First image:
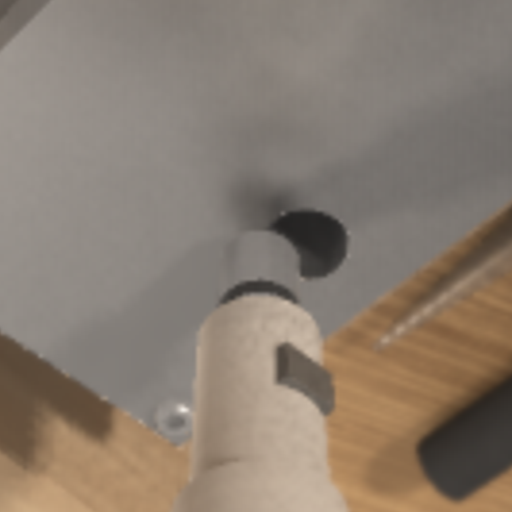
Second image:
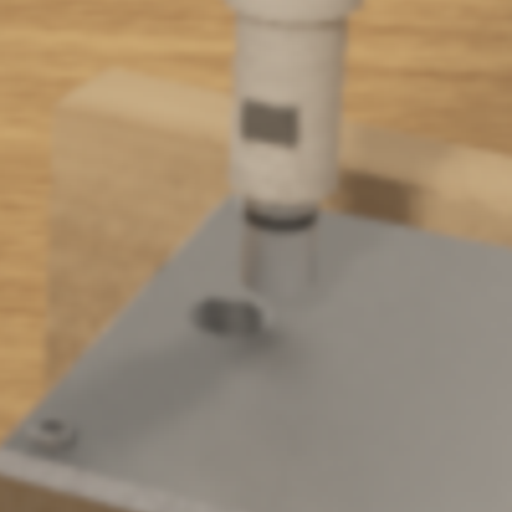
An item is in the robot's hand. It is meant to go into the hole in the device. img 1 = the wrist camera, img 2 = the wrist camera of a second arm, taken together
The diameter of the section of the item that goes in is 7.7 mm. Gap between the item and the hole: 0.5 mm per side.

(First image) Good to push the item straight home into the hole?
Not yet. Move the item 4.5 mm to the right and 1.4 mm further from the camera. Then slide it straight in.
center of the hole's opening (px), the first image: (305, 245)
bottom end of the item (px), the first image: (259, 260)
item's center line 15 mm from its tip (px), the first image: (259, 367)
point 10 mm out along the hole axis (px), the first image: (305, 311)
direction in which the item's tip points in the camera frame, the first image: [-0.04, -0.56, 0.83]
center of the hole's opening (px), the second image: (228, 316)
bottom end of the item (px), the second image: (276, 281)
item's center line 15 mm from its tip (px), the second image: (284, 152)
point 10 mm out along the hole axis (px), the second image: (235, 231)
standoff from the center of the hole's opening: 4.3 mm
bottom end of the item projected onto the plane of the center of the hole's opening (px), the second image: (273, 316)
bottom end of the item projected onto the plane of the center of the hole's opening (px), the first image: (260, 233)
